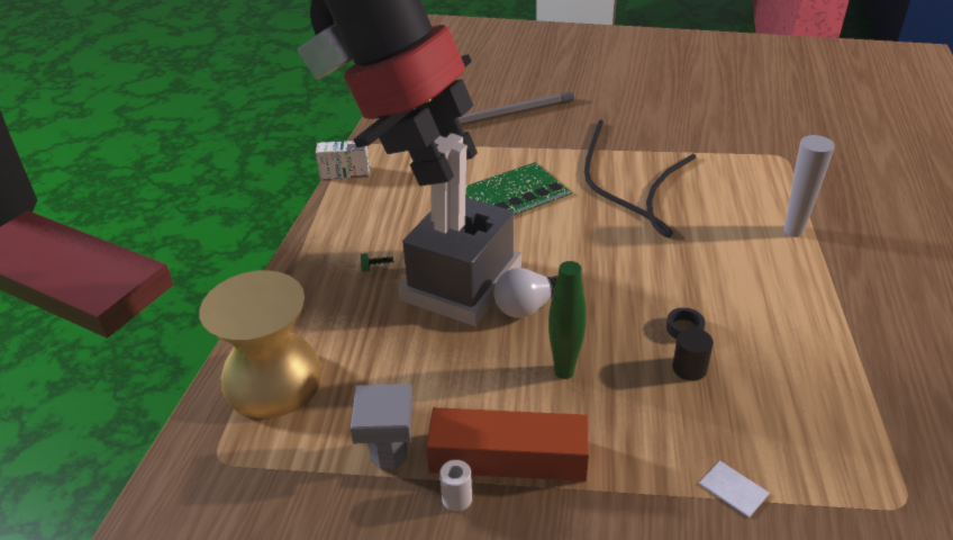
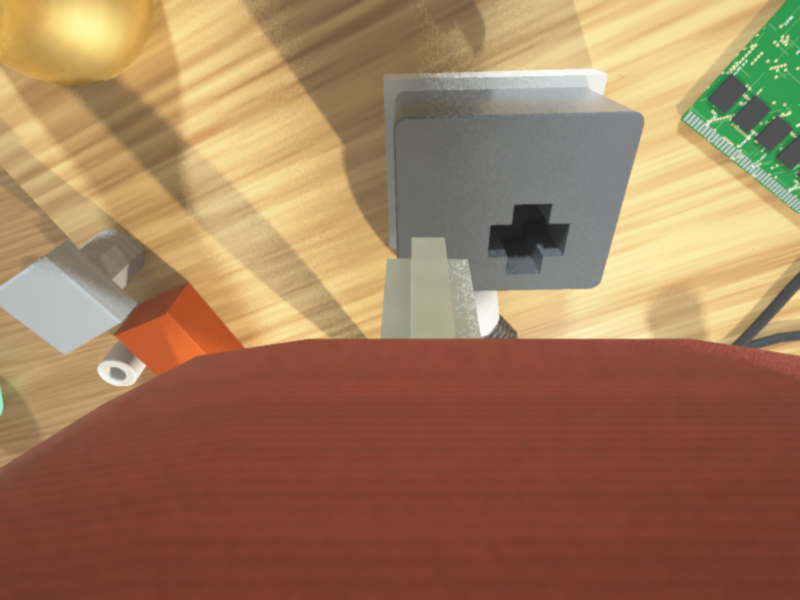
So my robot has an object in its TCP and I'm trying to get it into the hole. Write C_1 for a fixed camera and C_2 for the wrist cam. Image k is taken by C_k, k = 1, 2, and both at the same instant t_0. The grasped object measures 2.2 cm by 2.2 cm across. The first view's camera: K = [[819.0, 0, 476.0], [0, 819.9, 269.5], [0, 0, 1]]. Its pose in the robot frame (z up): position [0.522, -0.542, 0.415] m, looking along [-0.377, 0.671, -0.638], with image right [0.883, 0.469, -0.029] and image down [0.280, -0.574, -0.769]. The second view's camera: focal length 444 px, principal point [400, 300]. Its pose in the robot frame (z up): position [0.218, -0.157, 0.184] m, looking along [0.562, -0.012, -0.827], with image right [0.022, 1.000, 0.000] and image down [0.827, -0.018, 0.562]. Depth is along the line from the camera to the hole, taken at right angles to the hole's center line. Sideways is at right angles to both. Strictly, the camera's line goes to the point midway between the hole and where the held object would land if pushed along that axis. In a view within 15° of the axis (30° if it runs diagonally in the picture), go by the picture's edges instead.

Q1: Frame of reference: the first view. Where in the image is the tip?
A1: [447, 222]
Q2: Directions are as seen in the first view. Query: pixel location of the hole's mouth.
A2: [475, 224]
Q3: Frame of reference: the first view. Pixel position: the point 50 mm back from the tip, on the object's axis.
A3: [448, 163]
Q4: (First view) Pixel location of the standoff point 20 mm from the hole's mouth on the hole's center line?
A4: [474, 201]
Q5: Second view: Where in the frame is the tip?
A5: [426, 271]
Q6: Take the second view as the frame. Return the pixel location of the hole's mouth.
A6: [527, 240]
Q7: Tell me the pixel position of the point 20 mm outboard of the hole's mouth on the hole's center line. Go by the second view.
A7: [544, 272]
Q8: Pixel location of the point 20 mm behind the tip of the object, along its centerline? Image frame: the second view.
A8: [428, 319]
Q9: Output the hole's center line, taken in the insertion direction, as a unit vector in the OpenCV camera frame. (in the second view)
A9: [0.00, -0.56, 0.83]
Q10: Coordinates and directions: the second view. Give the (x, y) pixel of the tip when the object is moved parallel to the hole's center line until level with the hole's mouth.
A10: [423, 235]
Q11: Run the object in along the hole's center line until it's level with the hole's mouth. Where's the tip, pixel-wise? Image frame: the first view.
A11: [449, 248]
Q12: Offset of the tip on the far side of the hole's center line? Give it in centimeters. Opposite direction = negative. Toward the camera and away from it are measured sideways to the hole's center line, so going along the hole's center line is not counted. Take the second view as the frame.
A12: -1.38
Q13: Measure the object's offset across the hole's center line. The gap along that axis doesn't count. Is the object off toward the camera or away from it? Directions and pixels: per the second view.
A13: toward
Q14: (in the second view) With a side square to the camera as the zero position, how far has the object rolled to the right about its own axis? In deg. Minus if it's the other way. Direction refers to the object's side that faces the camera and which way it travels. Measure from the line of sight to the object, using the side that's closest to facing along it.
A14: 4.1
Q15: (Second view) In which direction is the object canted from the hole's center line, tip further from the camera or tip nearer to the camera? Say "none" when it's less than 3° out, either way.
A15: nearer
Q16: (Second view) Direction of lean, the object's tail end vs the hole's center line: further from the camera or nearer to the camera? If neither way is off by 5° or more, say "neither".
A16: neither
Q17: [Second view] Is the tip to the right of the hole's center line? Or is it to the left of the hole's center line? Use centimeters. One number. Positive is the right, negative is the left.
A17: -3.10
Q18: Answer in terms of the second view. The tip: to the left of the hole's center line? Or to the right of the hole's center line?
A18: left
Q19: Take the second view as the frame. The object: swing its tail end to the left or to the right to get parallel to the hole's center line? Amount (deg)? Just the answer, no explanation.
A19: right, 2.8°
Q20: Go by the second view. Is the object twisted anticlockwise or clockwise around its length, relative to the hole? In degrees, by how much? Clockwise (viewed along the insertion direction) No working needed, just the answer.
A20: clockwise, 1.3°
